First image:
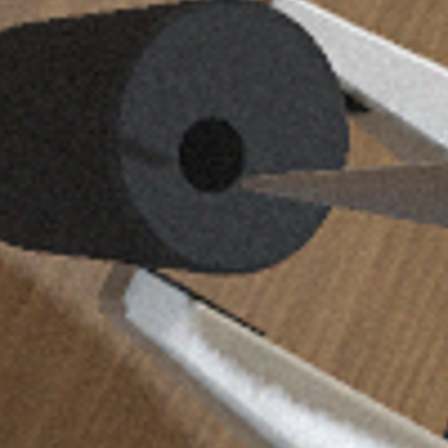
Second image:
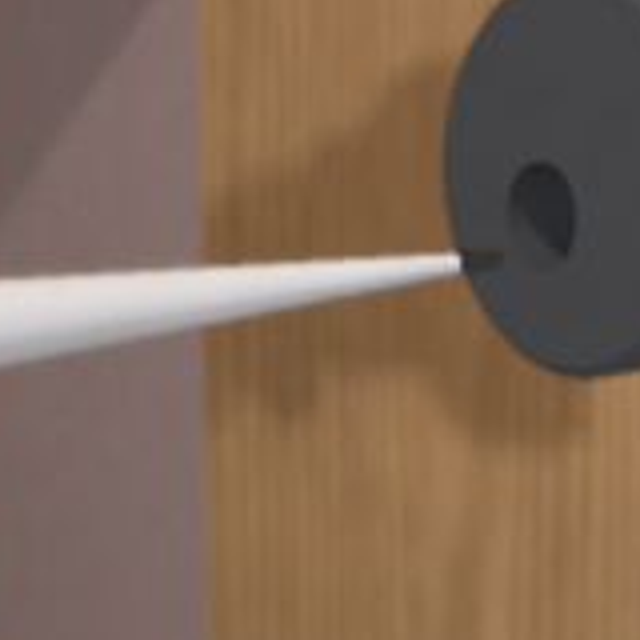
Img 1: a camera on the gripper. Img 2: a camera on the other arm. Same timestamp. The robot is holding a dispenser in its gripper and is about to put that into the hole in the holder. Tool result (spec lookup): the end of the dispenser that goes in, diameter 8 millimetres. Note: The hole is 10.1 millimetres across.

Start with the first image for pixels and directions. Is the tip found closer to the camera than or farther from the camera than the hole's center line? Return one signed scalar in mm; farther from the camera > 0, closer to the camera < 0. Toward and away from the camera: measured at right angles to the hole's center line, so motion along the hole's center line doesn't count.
-0.9

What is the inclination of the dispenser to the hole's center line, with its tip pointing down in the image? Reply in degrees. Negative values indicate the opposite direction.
0

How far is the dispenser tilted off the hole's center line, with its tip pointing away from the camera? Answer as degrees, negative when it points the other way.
+5

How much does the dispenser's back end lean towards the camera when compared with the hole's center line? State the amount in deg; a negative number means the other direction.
+5

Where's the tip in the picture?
(246, 183)

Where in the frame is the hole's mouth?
(212, 155)

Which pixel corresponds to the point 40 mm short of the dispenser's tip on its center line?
(421, 192)

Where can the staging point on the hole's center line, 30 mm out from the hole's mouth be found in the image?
(346, 157)

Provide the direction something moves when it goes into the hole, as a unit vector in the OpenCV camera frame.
[-0.66, -0.02, 0.75]

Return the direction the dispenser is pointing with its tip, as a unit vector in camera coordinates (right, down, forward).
[-0.59, -0.02, 0.81]

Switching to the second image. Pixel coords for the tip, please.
(455, 263)

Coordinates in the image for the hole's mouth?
(540, 216)

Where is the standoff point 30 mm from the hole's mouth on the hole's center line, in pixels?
(237, 235)

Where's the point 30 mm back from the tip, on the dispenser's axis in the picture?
(99, 310)

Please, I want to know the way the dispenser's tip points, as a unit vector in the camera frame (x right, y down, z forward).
[0.79, -0.05, 0.61]

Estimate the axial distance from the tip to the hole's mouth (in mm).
10.1 mm

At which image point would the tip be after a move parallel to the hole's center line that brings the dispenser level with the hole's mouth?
(546, 255)

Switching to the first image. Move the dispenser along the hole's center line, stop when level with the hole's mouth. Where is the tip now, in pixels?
(205, 181)

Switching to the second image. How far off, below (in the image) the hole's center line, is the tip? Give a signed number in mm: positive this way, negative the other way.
+3.6

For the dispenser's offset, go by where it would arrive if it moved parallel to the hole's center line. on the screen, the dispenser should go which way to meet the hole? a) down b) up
b
